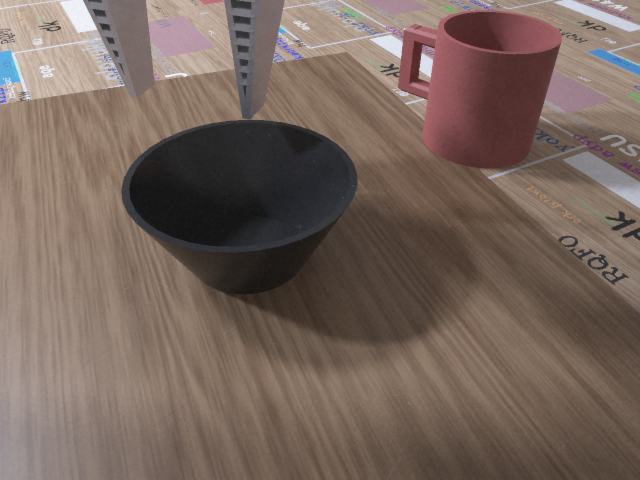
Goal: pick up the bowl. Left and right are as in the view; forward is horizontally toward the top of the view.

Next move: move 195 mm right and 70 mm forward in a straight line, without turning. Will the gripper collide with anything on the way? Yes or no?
Yes
